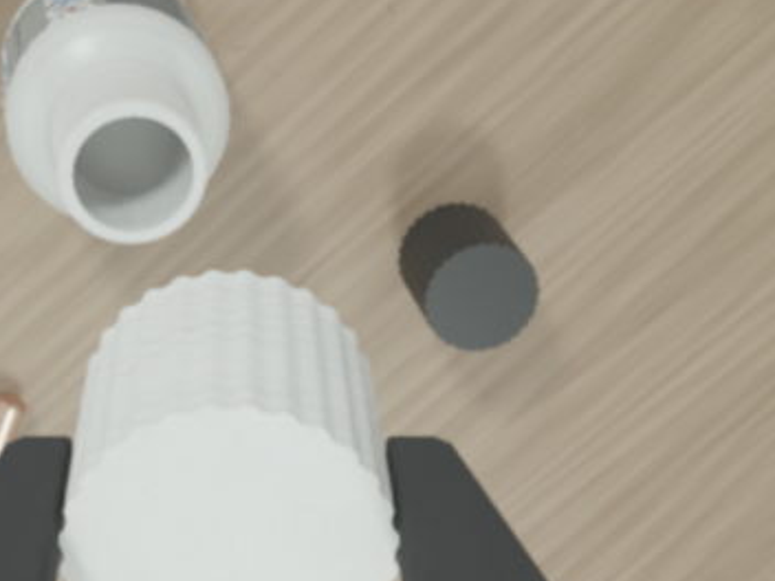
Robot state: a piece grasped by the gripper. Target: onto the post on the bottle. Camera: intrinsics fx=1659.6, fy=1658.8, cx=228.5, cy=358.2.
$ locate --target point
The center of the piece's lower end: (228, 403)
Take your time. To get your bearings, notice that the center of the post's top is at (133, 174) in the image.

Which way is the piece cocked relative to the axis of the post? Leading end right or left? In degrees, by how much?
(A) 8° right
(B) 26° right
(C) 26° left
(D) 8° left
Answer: A
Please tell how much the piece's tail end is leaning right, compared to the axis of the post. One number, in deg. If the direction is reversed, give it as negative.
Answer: -8
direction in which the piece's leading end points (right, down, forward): [0.00, -0.45, 0.89]
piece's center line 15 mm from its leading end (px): (228, 487)
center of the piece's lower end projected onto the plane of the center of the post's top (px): (151, 151)
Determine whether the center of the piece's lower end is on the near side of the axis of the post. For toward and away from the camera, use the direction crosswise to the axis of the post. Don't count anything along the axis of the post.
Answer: yes
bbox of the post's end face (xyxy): [58, 102, 207, 244]
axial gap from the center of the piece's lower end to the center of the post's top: 71 mm
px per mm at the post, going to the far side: 7.2
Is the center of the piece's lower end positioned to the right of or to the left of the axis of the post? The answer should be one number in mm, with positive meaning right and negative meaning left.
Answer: +3
